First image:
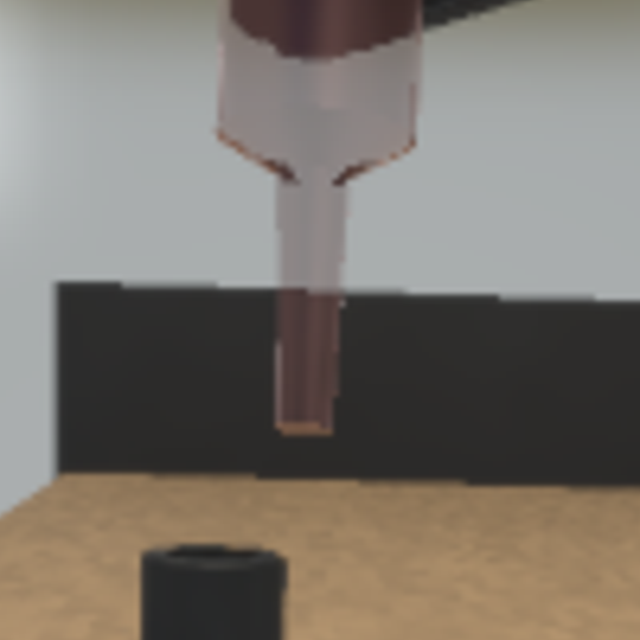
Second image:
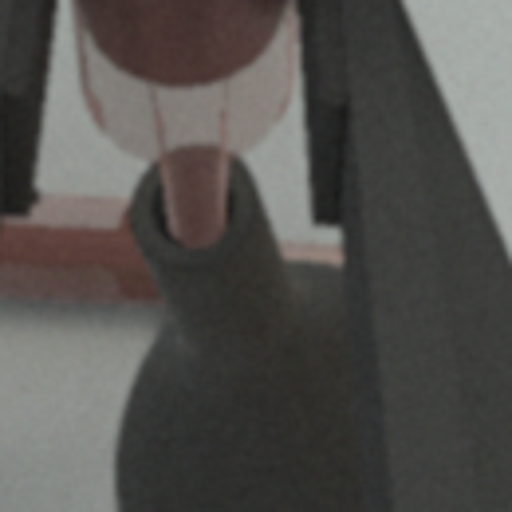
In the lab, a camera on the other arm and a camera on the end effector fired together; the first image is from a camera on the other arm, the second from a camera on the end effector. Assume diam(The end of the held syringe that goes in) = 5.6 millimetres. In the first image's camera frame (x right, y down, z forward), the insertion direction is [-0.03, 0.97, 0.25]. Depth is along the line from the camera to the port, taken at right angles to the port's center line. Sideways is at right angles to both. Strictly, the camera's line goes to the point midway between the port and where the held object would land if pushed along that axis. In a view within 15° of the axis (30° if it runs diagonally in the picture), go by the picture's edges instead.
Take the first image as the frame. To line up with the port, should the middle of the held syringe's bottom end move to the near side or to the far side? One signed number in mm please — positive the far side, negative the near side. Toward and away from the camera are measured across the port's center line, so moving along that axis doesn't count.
-1.8

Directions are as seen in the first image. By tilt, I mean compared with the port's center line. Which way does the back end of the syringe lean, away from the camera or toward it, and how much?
Away from the camera, 10 degrees.

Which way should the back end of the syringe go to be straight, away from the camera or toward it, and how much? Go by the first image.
Toward the camera, 10 degrees.
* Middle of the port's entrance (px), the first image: (213, 553)
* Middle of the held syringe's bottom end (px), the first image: (303, 429)
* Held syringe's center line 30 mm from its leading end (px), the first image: (320, 40)
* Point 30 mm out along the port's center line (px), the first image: (220, 155)
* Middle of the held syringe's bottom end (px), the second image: (197, 220)
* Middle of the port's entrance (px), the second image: (192, 203)
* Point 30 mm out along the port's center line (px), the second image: (112, 10)
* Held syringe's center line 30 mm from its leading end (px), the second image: (184, 7)
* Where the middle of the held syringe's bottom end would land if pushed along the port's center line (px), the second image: (221, 277)
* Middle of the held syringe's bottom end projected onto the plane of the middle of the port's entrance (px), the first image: (300, 553)

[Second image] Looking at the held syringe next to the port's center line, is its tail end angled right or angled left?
Right

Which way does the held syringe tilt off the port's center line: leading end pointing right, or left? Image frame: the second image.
Left
